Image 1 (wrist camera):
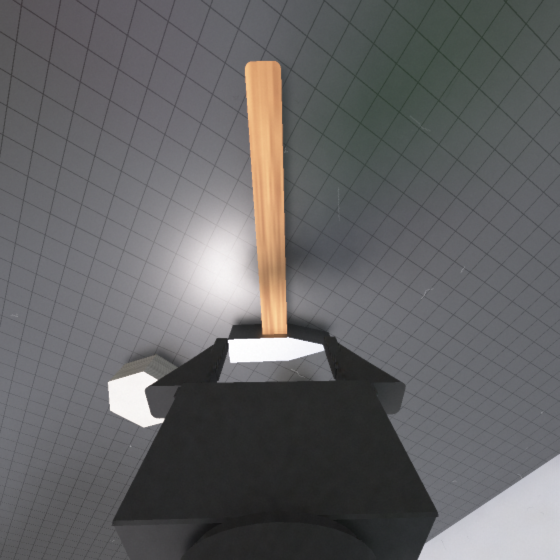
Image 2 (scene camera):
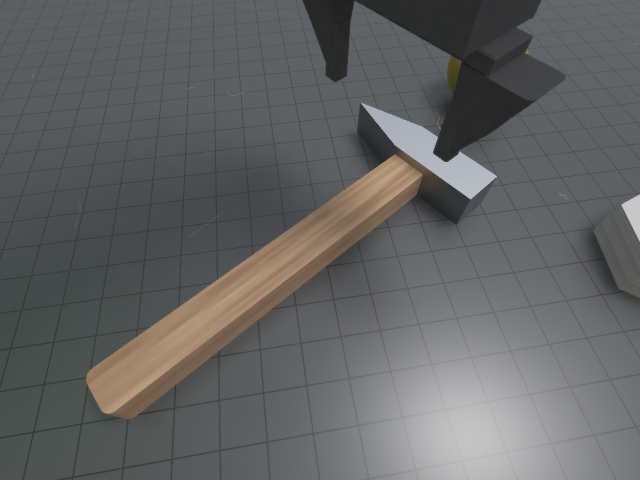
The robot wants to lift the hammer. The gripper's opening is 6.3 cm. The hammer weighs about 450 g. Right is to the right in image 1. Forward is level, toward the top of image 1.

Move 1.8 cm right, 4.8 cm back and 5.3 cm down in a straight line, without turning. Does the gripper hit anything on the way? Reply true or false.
true
